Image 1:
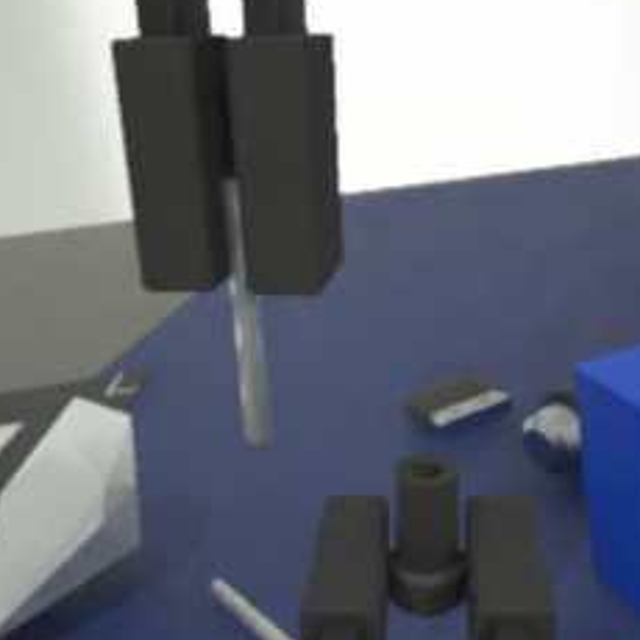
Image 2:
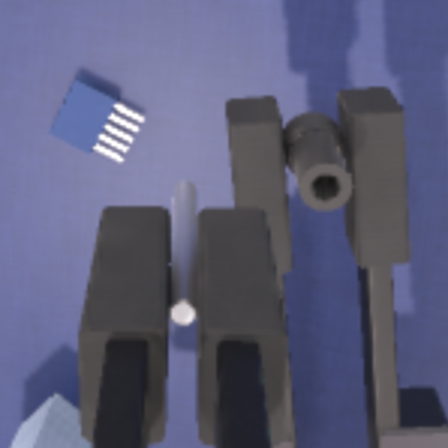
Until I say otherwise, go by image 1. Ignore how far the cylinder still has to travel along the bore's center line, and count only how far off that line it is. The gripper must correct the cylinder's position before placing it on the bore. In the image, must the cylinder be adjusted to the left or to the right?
To the right
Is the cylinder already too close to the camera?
No
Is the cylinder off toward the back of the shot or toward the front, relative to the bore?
Toward the back
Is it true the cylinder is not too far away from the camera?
No
